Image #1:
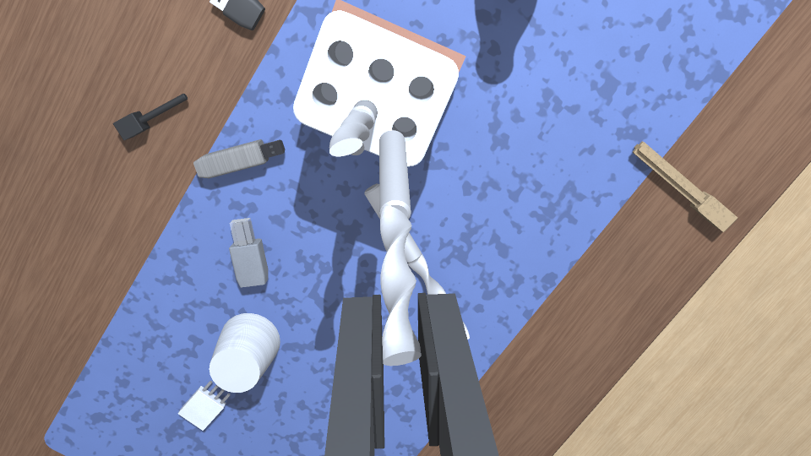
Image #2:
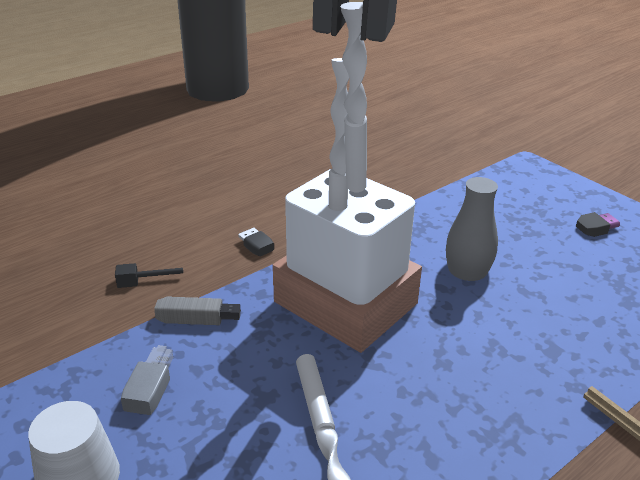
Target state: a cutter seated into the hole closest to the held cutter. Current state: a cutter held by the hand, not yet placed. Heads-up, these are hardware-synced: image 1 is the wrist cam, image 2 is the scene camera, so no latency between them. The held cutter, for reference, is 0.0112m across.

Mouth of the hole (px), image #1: [404, 129]
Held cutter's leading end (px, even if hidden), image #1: [392, 140]
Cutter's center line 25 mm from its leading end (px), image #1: [393, 172]
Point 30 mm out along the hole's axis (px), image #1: [404, 140]
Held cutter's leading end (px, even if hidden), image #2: [356, 185]
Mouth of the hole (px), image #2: [364, 217]
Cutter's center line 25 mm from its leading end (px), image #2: [356, 155]
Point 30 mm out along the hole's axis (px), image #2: [367, 172]
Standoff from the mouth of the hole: 0.021 m
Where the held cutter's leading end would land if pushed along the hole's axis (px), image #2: [355, 217]
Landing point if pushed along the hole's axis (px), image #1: [393, 132]

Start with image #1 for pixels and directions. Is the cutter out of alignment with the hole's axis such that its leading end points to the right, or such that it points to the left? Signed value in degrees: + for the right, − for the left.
-2

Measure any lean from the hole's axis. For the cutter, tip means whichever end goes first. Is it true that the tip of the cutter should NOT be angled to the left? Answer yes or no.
yes

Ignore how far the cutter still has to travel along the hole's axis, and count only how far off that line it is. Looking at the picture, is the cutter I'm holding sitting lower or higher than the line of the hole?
lower

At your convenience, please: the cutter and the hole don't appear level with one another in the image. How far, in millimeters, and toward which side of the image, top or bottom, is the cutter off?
Toward the bottom, 2 mm

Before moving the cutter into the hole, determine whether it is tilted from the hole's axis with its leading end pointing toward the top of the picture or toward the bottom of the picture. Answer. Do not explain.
Up

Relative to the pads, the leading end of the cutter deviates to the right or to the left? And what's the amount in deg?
0°
